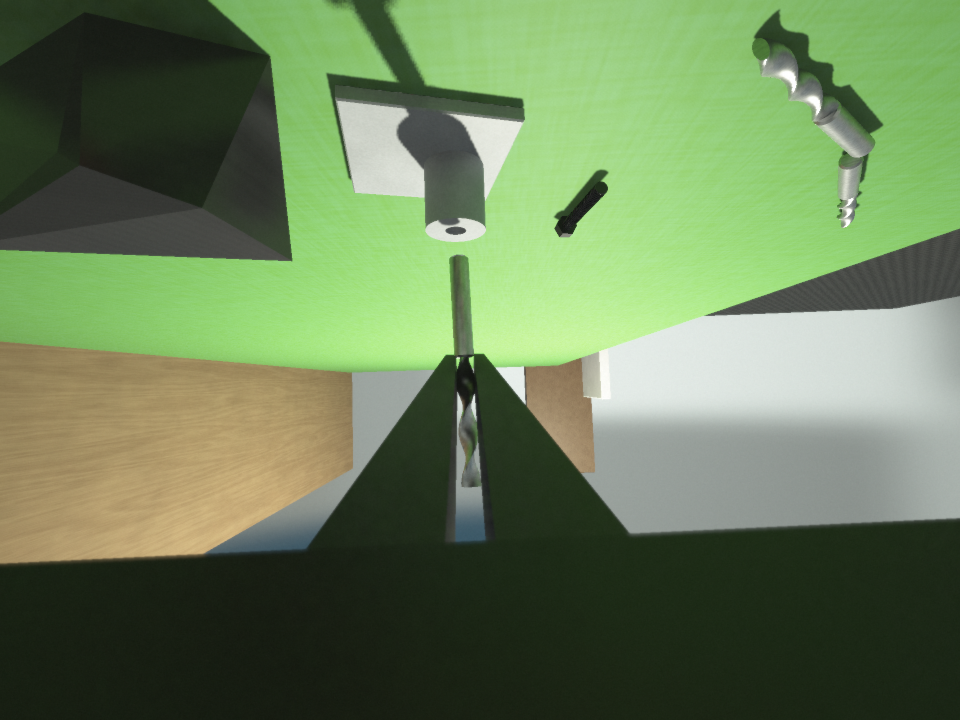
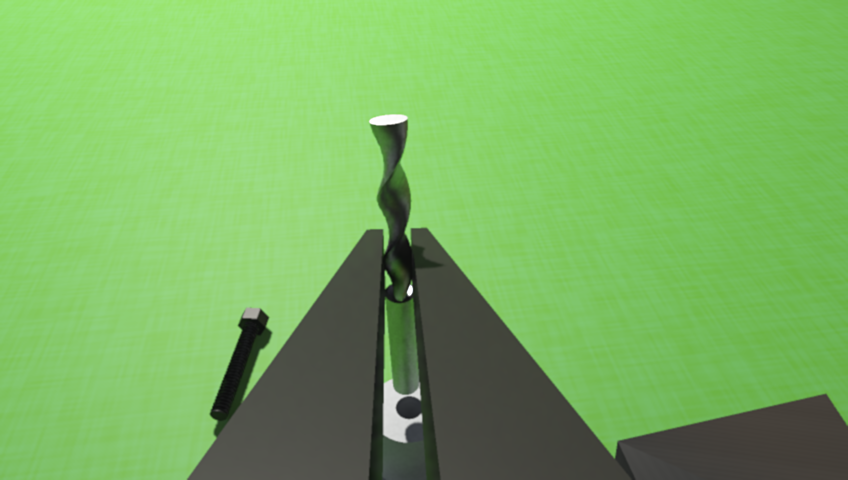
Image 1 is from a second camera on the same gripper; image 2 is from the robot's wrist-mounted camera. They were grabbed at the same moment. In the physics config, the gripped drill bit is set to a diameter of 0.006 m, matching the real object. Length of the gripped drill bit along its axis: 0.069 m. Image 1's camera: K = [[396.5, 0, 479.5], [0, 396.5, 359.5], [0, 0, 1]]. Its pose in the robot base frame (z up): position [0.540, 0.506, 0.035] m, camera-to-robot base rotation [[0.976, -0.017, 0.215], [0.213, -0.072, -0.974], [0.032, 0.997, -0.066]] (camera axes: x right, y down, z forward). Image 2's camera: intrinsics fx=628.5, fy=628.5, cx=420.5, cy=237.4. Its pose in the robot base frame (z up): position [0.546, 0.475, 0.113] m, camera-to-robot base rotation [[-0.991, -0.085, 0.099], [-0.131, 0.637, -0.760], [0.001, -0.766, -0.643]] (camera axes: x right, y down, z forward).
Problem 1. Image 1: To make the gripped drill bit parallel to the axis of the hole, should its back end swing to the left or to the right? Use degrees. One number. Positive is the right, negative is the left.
-1
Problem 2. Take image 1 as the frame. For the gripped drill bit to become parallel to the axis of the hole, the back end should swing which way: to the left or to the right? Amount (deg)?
1° left
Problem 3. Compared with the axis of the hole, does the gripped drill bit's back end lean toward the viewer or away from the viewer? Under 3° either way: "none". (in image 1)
none
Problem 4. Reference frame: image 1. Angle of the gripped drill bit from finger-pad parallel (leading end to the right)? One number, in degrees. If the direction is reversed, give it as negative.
-1
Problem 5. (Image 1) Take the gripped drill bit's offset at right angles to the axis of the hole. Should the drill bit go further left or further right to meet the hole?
left
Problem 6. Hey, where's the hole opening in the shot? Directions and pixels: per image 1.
(455,230)
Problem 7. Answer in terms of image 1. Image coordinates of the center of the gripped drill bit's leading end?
(458,257)
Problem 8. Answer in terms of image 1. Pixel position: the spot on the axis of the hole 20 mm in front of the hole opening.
(457,294)
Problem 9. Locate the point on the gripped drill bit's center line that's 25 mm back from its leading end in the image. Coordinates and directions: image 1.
(463,337)
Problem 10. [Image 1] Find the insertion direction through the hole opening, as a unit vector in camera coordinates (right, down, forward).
[-0.03, -1.00, 0.07]
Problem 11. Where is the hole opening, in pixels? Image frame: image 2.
(409,407)
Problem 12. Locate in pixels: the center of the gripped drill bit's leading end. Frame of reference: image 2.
(406,385)
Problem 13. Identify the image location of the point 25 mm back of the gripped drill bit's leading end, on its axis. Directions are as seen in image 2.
(401,311)
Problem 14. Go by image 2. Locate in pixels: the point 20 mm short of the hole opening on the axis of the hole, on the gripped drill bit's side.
(408,352)
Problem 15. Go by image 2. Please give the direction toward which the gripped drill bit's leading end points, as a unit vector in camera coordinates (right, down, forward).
[0.02, 0.76, 0.65]
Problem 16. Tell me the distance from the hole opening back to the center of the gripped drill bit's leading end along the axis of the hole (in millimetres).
8
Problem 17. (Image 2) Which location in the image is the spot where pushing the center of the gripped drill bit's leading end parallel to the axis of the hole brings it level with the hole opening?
(406,407)
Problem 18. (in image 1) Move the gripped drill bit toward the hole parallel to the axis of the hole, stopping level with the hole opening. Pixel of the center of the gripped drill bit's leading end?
(457,230)
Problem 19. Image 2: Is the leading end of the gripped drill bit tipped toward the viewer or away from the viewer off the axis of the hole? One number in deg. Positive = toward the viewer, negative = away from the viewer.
-1
